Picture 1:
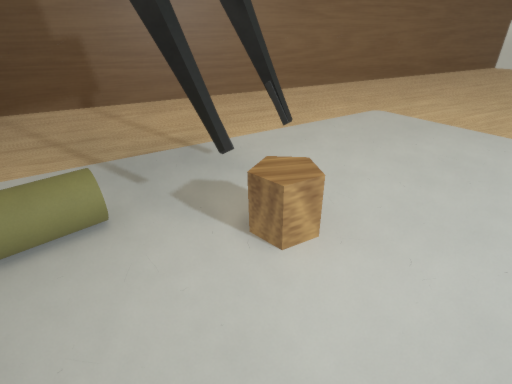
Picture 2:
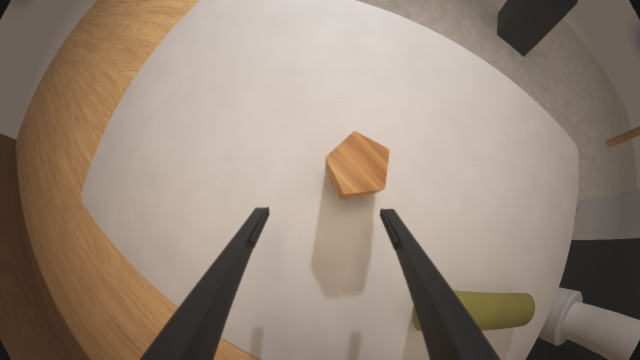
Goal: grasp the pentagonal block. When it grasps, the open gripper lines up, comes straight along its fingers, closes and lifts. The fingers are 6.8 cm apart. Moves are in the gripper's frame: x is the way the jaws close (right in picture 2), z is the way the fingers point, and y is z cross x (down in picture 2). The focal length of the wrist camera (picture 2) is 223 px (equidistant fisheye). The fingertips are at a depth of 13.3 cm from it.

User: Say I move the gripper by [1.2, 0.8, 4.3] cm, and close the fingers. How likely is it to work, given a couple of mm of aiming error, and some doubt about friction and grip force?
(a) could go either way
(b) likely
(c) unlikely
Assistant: a
